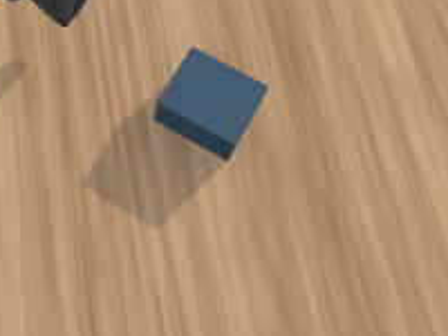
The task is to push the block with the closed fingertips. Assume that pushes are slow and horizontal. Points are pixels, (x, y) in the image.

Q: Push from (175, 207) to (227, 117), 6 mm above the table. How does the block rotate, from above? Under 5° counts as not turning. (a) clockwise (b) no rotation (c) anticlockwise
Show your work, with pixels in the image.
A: In the image, it goes mostly up.
The center of mass is at (209, 104).
The push's line passes right of the center of mass.
Pushing up, right of the center of mass, turns it counterclockwise.
Answer: c
